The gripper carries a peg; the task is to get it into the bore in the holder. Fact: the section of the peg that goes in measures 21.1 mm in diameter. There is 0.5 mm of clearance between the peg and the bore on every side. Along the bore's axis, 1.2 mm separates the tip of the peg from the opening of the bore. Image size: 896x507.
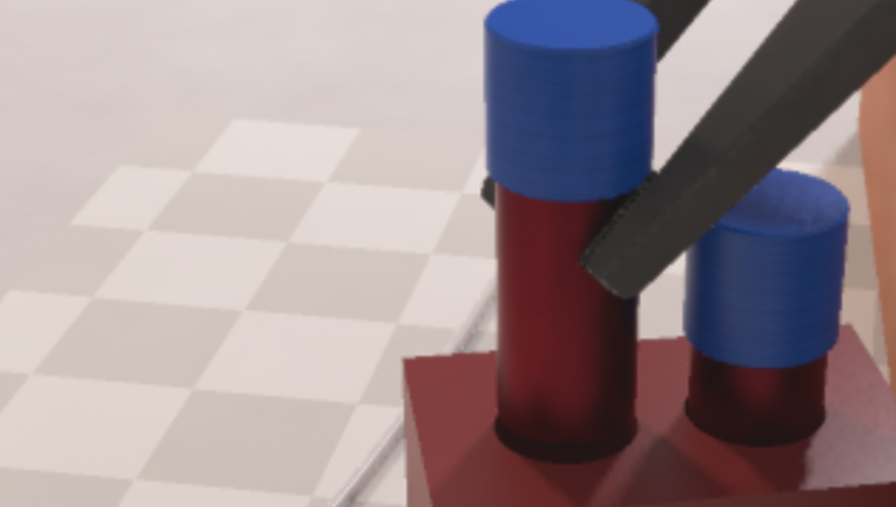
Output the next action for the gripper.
It's lined up and straight, so push it straight in.
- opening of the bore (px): [566, 425]
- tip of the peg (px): [566, 419]
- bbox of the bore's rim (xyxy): [493, 388, 638, 464]
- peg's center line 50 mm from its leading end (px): [569, 112]
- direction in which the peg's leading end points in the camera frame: [-0.03, 0.87, 0.49]
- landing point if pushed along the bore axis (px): [566, 425]
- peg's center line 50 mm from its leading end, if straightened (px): [569, 112]
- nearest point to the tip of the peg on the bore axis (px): [566, 418]
